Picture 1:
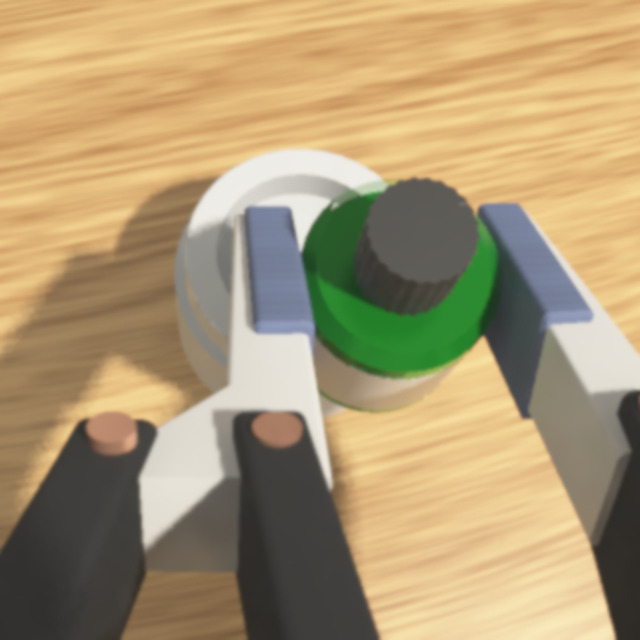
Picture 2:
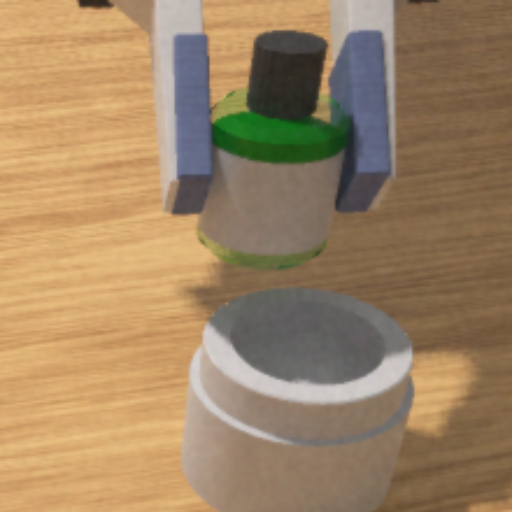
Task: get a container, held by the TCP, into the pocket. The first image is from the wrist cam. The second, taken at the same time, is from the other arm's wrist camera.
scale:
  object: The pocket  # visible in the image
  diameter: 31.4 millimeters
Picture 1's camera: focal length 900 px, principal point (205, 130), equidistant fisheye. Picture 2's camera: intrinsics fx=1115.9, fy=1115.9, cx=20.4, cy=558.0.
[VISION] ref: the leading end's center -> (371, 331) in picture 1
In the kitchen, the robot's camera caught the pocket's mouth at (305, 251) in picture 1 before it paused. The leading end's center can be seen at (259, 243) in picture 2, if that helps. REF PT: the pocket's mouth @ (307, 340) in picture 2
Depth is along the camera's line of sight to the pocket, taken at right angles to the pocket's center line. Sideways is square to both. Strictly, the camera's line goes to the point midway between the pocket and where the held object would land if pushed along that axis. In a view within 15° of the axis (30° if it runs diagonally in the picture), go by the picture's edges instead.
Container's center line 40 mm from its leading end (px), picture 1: (422, 230)
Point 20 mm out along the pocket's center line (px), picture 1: (317, 199)
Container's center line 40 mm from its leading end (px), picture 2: (290, 45)
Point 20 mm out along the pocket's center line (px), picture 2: (324, 252)
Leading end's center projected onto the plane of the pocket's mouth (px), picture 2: (252, 292)
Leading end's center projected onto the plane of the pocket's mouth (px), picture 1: (360, 354)
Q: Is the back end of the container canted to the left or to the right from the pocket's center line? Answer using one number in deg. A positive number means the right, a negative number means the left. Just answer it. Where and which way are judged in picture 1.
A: 0
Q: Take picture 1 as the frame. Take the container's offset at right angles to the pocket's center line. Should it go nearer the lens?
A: No
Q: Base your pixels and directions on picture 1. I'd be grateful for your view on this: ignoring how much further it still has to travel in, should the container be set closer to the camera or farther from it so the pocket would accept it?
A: farther
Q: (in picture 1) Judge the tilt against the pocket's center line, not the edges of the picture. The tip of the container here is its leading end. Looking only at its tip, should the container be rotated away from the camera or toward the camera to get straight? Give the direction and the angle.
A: Toward the camera, 2°
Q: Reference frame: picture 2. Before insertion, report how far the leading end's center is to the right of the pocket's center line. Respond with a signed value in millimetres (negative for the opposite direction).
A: -12.9
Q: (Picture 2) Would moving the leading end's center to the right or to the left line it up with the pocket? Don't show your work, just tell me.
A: Right
